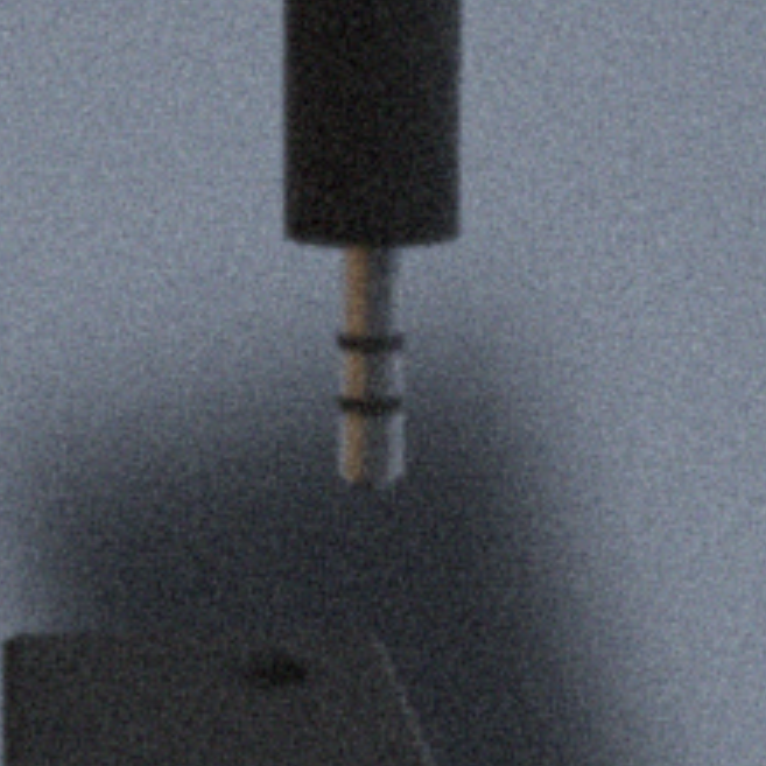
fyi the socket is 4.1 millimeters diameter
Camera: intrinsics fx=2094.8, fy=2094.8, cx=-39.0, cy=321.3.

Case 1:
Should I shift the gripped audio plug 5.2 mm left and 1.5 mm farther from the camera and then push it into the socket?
No. Swing the gripped audio plug's tail end 3.6° closer to the camera, pivoting on its tip. Then make that move, and push it straight in.
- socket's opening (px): (271, 671)
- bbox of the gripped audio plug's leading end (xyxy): [348, 475, 392, 487]
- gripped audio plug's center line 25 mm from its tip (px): (371, 33)
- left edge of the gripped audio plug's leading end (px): (348, 481)
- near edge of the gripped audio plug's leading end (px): (370, 487)
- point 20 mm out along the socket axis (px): (280, 344)
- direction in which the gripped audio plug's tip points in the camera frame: [0.04, 0.98, 0.20]
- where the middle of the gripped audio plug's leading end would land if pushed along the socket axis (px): (362, 688)
